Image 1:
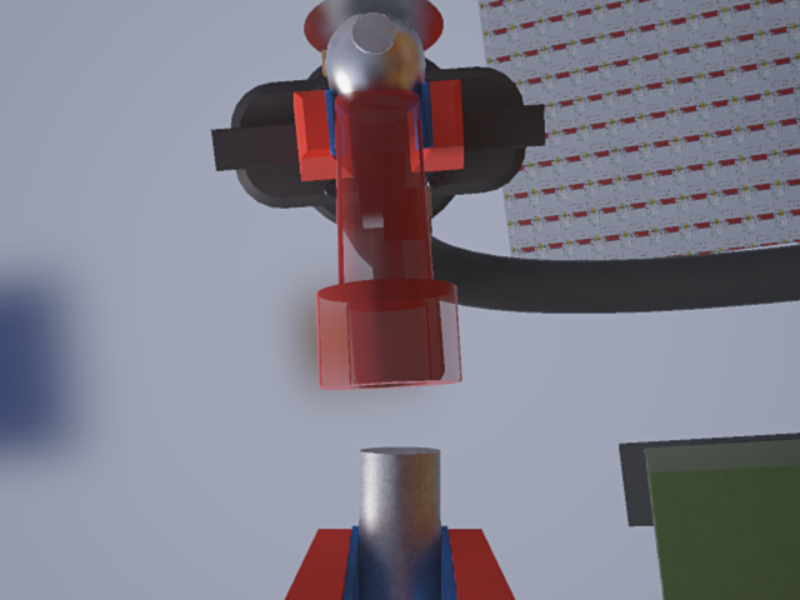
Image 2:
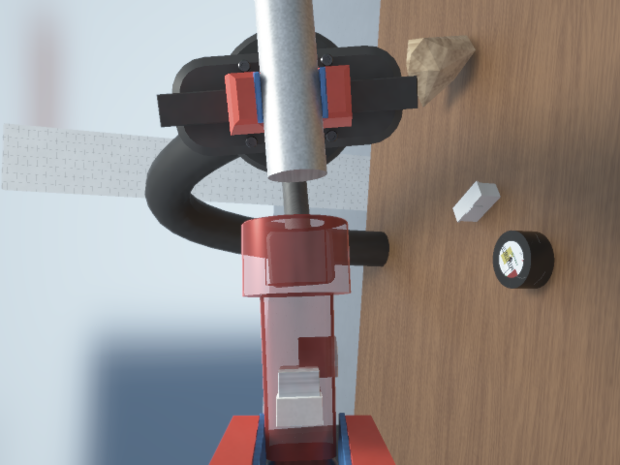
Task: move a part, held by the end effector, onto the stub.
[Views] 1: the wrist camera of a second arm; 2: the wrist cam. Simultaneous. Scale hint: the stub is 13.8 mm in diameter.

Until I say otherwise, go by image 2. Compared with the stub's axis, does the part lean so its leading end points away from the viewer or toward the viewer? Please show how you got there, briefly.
If it were straight, the part would be seen about 83° from end-on
It's seen about 80° from end-on
Its rear end leans 83 - 80 = 3° toward the viewer, so its leading end points away from the viewer
Answer: away
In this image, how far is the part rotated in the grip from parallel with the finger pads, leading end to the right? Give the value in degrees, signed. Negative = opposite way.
-2
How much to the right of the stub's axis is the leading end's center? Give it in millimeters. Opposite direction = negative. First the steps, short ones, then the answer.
Leading end at (294, 223), stub at (297, 176)
Gap along the axis ≈ 11.0 mm
Pushed straight on, it lands at (291, 177)
Its miss has a component of 6.6 px to the left
Scale that way ≈ 4.3 px/mm
Offset = 6.6 / 4.3 = 1.5 mm
Answer: -1.5
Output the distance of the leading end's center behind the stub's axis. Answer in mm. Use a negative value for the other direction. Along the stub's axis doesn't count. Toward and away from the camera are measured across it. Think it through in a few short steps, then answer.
Image 2: leading end at (294, 223), stub at (297, 176)
Image 1: leading end at (391, 385), stub at (399, 450)
Let g be the gap along the axis, d the offset away from image 2's camera, and s the offset to the right in image 2
s ≈ -1.5 mm
In image 2 it looks 10.9 mm out along the axis: 0.98 g + 0.21 d = 10.9
In image 1 it looks 10.9 mm out along the axis: 1.0 g - 0.09 d = 10.9
Solving: g = 11.0 mm, d = 0.7 mm
Answer: 0.7
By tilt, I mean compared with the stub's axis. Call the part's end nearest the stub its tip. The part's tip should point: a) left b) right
a
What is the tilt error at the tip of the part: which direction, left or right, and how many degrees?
Right, 3°
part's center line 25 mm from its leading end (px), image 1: (384, 243)
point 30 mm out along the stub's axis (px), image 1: (399, 276)
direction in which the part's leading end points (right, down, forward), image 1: [0.05, 0.99, -0.16]
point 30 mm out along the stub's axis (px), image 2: (308, 306)
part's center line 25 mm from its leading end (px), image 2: (298, 333)
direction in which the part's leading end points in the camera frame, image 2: [-0.03, -0.99, 0.15]
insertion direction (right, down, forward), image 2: [-0.08, -0.99, 0.11]
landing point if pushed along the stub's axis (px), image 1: (391, 450)
